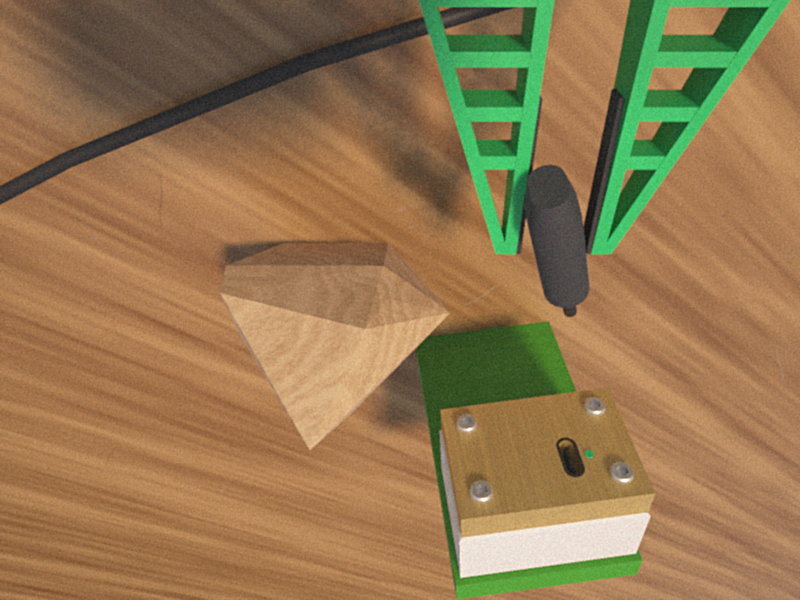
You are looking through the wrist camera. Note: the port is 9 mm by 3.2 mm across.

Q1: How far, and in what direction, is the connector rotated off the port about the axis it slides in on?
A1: 5.7 degrees clockwise
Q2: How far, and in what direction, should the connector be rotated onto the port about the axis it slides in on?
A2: 5.7 degrees counterclockwise
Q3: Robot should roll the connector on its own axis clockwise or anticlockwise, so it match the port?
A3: anticlockwise
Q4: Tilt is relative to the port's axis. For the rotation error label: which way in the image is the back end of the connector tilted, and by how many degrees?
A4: Left, 7.5°
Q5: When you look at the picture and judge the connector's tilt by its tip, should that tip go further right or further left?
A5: The tip should go further left.
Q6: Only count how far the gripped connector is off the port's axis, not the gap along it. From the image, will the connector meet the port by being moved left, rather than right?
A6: No
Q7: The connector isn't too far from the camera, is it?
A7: Yes, it is.
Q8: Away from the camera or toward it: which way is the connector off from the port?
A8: away
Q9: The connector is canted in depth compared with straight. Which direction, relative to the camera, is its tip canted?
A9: Away from the camera
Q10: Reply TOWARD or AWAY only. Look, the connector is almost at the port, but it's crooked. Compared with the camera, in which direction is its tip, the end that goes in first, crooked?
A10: AWAY
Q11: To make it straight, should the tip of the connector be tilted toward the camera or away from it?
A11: The tip should be tilted 20.2° toward the camera.
